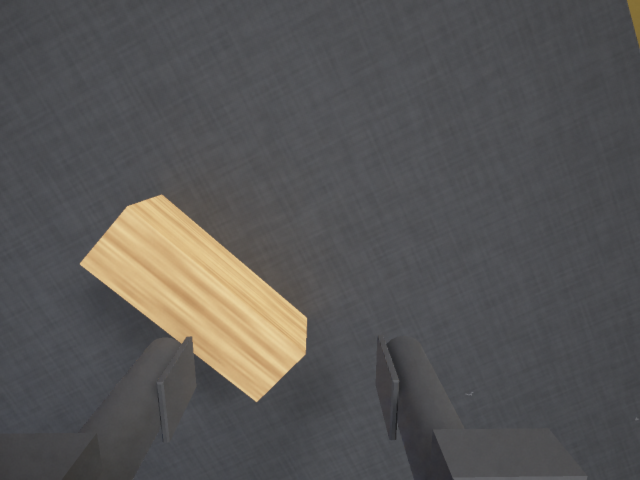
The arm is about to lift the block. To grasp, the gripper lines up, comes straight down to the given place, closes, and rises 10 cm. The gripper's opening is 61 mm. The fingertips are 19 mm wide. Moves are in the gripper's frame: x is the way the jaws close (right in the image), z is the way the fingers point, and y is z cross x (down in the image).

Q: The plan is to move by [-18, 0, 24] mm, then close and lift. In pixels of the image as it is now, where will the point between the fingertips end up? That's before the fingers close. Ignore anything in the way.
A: [244, 329]

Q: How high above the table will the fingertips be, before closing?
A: 12 mm

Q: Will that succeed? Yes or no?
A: Yes

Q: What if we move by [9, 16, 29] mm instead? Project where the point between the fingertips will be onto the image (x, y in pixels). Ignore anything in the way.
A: [314, 358]

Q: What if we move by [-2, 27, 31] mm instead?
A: [286, 380]

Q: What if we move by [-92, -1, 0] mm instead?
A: [10, 360]
